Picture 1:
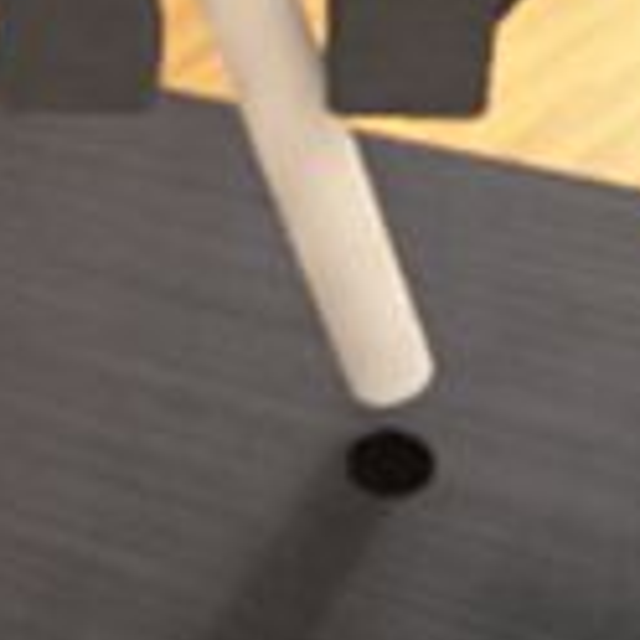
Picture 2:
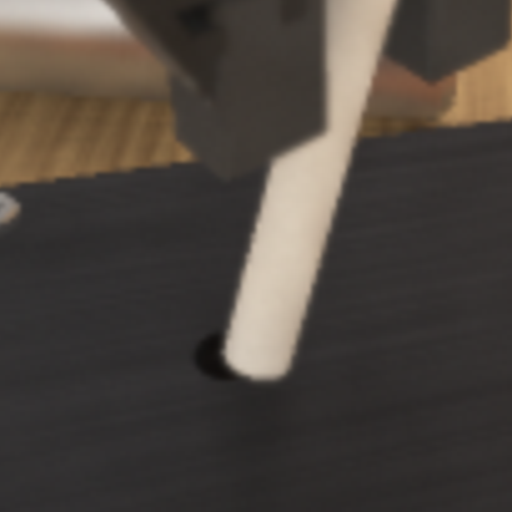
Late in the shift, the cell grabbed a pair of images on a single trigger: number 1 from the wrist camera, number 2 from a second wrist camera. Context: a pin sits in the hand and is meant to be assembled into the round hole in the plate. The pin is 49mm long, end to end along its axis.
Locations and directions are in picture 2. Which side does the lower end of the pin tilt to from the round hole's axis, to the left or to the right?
Left
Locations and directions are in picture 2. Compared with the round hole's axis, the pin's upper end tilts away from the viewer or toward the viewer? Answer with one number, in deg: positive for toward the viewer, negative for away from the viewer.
-8
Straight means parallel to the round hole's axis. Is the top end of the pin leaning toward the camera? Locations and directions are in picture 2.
No
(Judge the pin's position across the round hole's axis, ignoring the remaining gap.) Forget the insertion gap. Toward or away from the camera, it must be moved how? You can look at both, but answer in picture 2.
Away from the camera
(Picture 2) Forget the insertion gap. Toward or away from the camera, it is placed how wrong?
Too much toward the camera
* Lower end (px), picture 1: x=390, y=373
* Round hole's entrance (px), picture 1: x=390, y=462
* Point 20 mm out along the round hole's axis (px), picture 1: x=390, y=226
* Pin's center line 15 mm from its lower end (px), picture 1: x=326, y=203
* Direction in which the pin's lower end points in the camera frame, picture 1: [0.29, 0.79, 0.53]
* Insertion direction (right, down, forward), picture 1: [0.03, 0.82, 0.57]
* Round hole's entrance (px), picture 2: x=228, y=355
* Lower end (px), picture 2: x=257, y=356
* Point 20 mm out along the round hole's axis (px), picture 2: x=225, y=169
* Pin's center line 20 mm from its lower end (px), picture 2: x=315, y=146
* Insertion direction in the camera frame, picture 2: [-0.07, 0.84, 0.54]
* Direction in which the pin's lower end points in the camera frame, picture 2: [-0.27, 0.89, 0.38]
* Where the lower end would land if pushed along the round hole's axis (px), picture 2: x=257, y=387
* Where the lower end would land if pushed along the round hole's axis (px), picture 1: x=390, y=411
